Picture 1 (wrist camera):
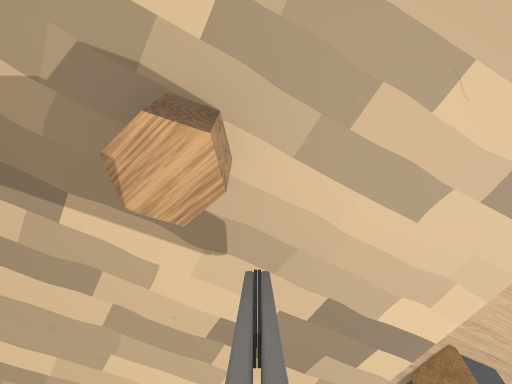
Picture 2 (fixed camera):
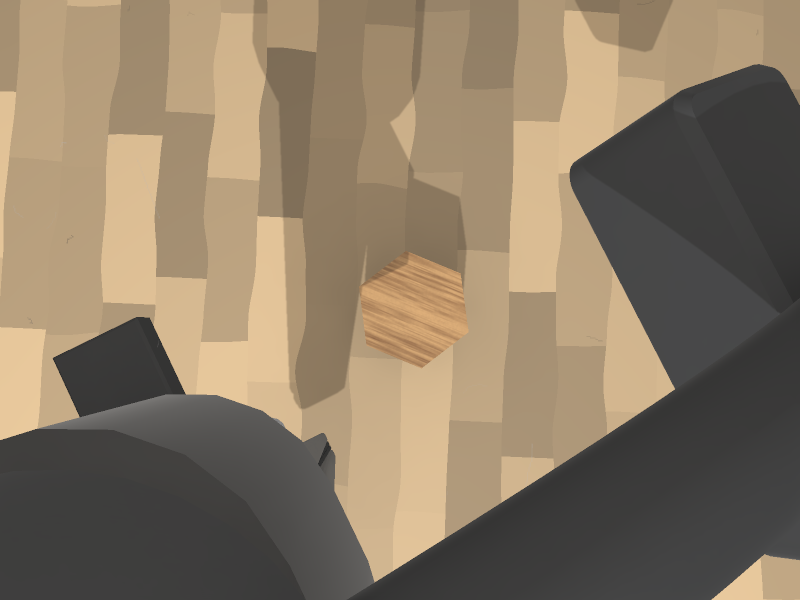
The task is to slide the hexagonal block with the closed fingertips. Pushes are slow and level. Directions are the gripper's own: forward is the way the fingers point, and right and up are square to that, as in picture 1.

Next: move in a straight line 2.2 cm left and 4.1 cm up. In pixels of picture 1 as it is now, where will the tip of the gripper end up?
(192, 192)

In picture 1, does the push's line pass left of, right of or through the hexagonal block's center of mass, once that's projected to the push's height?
Through it

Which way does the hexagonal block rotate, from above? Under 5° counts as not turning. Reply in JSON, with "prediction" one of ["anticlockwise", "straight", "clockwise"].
{"prediction": "straight"}

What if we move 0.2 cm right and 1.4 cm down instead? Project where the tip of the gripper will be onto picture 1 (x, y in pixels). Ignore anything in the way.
(260, 312)
